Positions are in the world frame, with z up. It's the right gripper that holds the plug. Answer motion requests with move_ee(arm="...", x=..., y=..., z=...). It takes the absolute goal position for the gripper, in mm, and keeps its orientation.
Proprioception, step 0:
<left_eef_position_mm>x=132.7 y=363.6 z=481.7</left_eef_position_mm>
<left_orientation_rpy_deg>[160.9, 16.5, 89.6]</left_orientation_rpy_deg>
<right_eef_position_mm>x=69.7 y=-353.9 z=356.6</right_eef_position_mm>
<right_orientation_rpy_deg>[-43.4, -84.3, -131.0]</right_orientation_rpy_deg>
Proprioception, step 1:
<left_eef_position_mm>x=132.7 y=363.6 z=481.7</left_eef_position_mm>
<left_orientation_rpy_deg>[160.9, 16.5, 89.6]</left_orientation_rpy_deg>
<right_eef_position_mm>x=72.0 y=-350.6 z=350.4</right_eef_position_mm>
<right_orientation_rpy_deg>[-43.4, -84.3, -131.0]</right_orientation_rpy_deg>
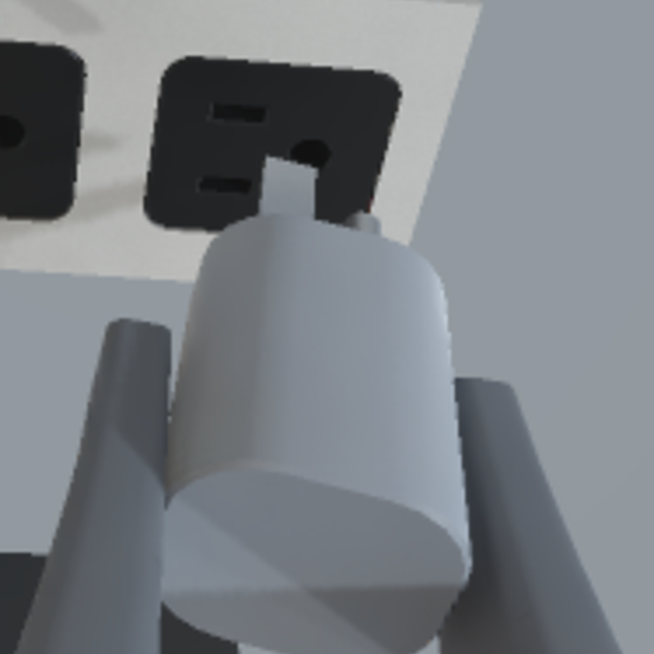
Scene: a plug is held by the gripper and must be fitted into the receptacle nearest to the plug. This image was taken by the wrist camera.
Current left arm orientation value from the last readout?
[160.9, 16.5, 89.6]

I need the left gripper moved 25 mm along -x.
move_ee(arm="left", x=107.7, y=363.6, z=481.7)
